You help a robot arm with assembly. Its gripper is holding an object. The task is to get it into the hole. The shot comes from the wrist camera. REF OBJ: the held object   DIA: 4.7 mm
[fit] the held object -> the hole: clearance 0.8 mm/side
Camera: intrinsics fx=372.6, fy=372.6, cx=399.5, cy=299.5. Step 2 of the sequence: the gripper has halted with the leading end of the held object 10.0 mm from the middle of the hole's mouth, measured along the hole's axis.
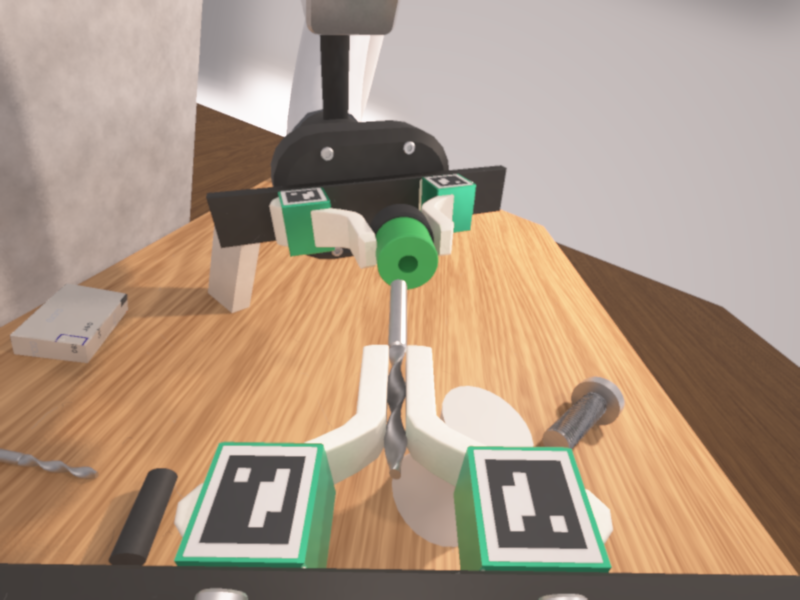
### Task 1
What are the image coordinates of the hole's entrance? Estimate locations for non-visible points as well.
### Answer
x=408, y=264
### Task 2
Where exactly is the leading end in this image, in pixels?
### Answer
x=398, y=284
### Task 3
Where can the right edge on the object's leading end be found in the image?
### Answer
x=404, y=283
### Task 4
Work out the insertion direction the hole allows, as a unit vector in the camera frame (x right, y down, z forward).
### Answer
[-0.12, -0.56, 0.82]
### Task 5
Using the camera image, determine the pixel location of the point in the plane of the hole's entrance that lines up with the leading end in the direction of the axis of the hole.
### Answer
x=394, y=268
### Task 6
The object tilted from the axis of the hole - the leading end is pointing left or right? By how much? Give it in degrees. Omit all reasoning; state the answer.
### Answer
Right, 9.0 degrees
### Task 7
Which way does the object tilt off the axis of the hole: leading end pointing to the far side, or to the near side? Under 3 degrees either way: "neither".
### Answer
Near side
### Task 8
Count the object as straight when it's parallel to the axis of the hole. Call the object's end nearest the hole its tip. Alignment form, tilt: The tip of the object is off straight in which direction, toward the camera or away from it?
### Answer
The tip is off straight by 6.7° toward the camera.
